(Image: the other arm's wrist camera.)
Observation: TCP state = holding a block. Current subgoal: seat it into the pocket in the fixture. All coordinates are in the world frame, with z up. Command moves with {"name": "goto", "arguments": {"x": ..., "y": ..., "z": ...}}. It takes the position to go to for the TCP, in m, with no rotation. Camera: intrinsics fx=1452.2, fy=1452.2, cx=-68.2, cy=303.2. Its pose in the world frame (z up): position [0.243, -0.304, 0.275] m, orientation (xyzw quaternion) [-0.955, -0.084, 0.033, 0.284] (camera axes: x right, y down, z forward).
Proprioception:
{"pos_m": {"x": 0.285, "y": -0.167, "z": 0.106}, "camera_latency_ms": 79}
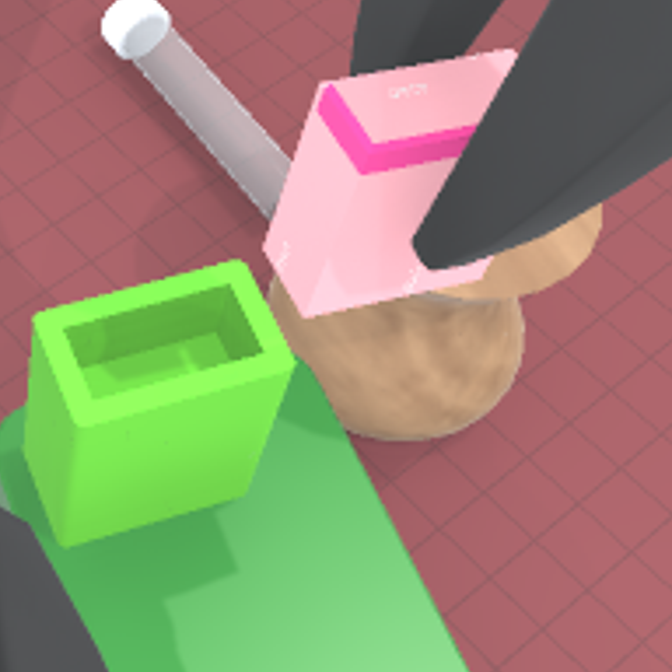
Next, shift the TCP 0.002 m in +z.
{"name": "goto", "arguments": {"x": 0.285, "y": -0.167, "z": 0.108}}
